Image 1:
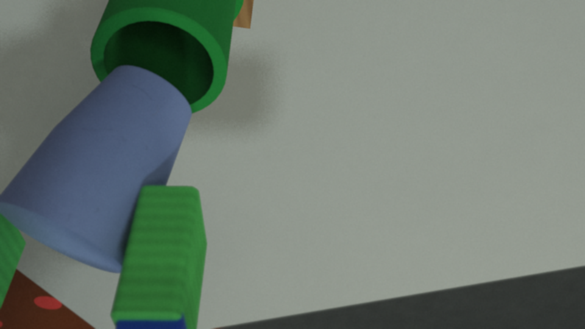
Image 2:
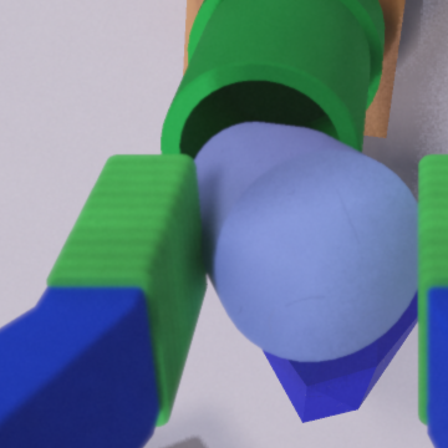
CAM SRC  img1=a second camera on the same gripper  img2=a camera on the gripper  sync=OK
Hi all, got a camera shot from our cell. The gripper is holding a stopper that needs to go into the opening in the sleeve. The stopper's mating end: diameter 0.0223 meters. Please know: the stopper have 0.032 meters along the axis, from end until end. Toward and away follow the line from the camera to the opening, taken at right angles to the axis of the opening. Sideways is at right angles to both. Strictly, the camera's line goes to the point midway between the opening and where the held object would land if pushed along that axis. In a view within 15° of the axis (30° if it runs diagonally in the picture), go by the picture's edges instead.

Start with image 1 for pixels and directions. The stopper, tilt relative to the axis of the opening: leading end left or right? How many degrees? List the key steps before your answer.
Leading end at (152, 96)
30 mm back along its center line: (67, 227)
If it were straight, that would be at (120, 218)
The difference has a component of 51.1 px left
At about 6.35 px/mm, that's 51.1 / 6.35 = 8.0 mm
Its back end leans asin(8.0 / 30) = 15° that way, so its leading end points right
So: 15° right
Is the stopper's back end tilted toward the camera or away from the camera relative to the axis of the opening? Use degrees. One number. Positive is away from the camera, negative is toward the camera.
+20
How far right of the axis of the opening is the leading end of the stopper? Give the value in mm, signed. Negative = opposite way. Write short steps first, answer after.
Leading end at (152, 96), opening at (159, 68)
Gap along the axis ≈ 9.0 mm
Pushed straight in, it lands at (159, 68)
Its miss has a component of 0.1 px right
Scale that way ≈ 5.0 px/mm
Offset = 0.1 / 5.0 = 0.0 mm
So: 0.0
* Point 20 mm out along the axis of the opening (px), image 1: (141, 135)
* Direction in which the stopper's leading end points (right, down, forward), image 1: [0.37, -0.81, 0.46]
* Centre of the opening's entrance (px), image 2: (260, 154)
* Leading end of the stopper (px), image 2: (252, 185)
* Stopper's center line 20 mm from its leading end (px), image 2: (293, 226)
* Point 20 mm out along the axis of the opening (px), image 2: (241, 228)
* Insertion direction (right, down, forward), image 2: [0.00, -0.45, 0.89]
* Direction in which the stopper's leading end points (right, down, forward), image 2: [-0.37, -0.20, 0.91]
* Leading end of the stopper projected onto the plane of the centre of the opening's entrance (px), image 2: (260, 154)
